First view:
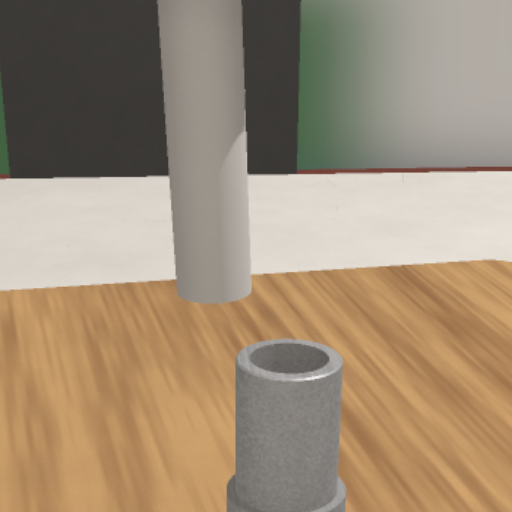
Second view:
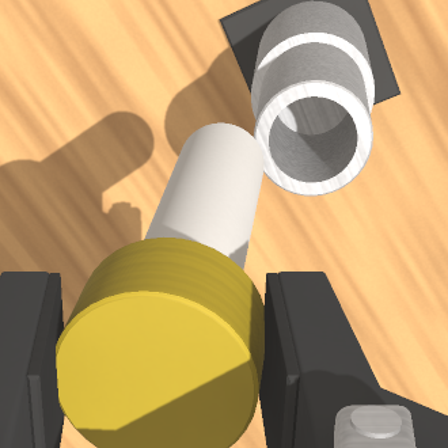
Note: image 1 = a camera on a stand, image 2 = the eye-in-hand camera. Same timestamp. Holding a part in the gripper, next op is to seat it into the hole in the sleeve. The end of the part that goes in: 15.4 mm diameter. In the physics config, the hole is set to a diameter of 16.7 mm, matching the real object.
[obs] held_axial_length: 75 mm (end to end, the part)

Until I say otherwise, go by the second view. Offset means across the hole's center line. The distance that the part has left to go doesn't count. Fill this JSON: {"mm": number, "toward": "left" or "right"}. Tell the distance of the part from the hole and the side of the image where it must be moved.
{"mm": 16.3, "toward": "right"}

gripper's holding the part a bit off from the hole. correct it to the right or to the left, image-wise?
to the right

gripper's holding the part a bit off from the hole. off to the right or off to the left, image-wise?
to the left

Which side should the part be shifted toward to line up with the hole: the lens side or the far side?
the lens side

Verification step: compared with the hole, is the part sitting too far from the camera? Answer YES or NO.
YES

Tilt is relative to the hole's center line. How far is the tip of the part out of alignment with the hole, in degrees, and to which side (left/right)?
1.8 degrees, right

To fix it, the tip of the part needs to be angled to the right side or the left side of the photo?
It needs to be angled to the left side.

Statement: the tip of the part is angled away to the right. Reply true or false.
true
